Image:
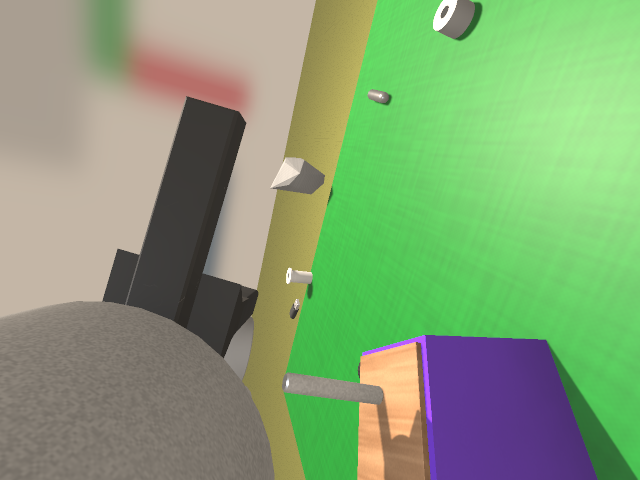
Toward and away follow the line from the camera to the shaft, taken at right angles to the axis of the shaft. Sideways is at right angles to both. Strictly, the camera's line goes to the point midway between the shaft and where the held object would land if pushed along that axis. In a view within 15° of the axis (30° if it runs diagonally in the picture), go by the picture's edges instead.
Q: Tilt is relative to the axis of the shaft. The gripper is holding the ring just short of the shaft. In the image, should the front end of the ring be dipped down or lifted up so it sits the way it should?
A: down
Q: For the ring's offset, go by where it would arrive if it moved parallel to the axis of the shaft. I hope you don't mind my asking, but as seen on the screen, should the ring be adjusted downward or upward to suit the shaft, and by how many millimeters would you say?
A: Downward, 9 mm
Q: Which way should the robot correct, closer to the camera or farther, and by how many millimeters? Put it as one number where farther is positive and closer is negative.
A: +4 mm
